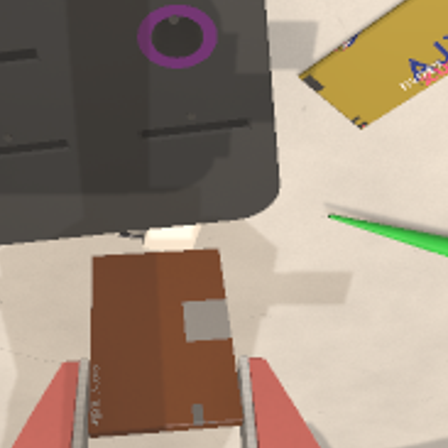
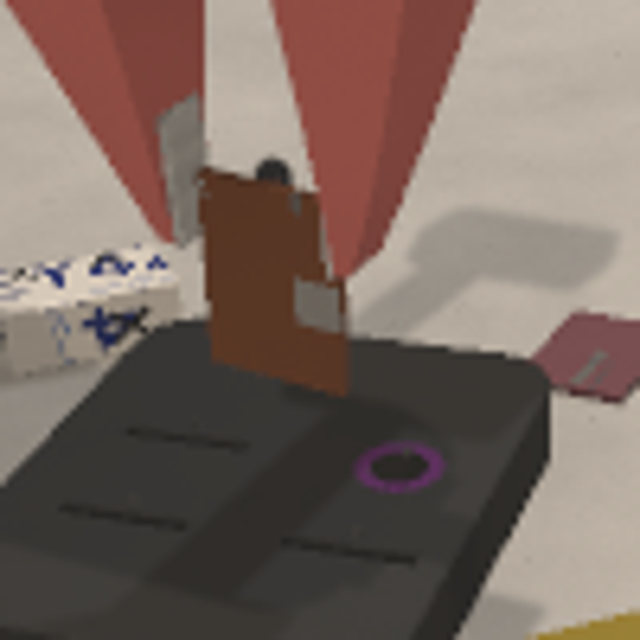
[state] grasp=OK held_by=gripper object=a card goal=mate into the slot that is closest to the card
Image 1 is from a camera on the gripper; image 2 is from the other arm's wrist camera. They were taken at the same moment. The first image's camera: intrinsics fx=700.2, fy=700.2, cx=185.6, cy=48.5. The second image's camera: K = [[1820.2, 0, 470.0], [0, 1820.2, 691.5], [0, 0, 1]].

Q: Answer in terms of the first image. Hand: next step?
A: Swing the card's back end 3° left, pivoting on its leading end. Twist it 9° counterclockwise, as seen from its back end. Move the card 8.4 mm right and 1.4 mm to the near side. Then guide it straight in.
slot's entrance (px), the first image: [194, 130]
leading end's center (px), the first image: [156, 254]
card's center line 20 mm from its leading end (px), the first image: [162, 355]
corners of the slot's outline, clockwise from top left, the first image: [139, 132], [247, 120], [248, 128], [141, 140]
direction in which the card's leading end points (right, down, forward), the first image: [-0.08, -0.62, 0.78]
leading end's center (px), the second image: [279, 375]
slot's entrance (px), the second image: [346, 549]
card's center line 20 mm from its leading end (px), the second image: [273, 259]
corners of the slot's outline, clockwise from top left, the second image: [282, 534], [418, 555], [413, 563], [276, 542]
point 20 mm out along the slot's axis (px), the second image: [337, 445]
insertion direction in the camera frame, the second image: [0.04, 0.78, 0.63]
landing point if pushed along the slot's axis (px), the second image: [298, 542]
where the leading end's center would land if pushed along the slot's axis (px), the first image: [157, 135]
